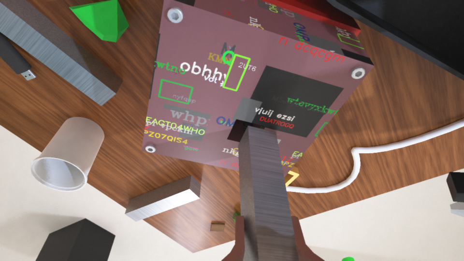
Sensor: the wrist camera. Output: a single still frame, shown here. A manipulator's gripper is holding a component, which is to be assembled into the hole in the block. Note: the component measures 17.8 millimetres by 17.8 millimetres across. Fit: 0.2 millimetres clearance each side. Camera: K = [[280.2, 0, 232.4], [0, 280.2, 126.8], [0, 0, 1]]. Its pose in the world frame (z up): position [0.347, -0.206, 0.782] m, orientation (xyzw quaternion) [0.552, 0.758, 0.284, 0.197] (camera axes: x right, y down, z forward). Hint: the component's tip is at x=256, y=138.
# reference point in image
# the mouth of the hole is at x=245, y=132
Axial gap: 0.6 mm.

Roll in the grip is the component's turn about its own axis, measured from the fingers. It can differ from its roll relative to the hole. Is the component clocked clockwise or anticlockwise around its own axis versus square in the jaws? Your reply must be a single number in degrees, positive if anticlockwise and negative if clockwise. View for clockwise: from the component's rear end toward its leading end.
-19.0
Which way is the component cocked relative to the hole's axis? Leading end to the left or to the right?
Left
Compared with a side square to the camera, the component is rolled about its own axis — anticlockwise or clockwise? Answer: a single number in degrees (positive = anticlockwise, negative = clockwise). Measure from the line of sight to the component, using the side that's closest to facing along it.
-25.7
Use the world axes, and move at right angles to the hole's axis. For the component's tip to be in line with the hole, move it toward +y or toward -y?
-y
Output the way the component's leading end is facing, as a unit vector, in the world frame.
[-0.06, -0.02, -1.00]
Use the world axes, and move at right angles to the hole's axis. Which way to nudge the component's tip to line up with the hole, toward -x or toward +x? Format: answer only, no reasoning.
-x
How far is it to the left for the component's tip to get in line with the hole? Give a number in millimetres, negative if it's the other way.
6.3
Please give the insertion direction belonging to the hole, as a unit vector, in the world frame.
[-0.09, 0.00, -1.00]
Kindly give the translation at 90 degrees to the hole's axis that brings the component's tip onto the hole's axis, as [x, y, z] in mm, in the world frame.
[-2.2, -7.8, 0.2]
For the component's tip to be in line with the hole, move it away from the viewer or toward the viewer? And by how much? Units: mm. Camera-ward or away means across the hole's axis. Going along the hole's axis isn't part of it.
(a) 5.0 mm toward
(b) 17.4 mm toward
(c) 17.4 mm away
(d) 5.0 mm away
a
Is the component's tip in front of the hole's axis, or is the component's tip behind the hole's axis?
Behind
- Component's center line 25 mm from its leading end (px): x=260, y=172
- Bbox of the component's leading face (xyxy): [238, 125, 276, 150]
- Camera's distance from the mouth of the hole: 16.8 cm
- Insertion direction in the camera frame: [0.01, -0.71, 0.70]
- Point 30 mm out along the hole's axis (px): x=246, y=174
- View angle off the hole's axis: 46.6 deg
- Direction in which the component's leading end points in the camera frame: [-0.02, -0.69, 0.72]
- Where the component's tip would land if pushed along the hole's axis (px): x=256, y=138
